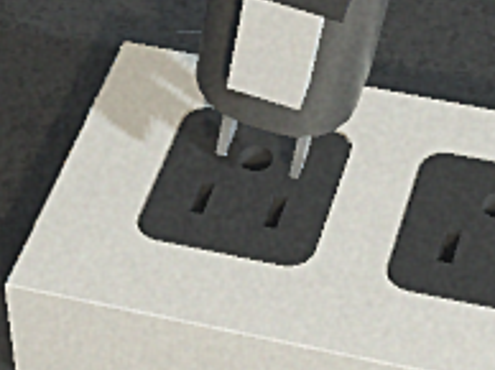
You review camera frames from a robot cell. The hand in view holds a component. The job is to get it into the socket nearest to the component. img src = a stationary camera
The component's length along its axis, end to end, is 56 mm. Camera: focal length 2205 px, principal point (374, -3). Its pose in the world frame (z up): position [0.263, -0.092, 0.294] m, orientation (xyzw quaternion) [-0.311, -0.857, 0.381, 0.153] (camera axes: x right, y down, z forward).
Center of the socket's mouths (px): (246, 182)
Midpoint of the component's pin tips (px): (270, 133)
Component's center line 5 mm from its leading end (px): (274, 113)
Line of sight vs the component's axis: 43°
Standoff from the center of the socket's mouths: 8.3 mm
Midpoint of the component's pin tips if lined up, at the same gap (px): (245, 147)
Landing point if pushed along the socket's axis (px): (270, 167)

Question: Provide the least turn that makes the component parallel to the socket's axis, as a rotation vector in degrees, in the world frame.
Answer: [8, 5, 0]

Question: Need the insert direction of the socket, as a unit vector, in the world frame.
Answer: [0.00, 0.00, -1.00]

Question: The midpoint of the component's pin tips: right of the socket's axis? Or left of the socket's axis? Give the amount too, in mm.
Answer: 4.1 mm right

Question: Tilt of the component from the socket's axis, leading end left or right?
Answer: Left

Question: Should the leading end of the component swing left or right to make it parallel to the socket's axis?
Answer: Right

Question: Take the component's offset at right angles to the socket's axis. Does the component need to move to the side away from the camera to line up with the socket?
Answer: No

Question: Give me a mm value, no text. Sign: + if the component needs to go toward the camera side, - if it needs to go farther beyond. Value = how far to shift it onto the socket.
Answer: 3.3

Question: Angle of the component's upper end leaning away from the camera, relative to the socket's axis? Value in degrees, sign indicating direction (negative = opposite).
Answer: -3
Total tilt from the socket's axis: 9°
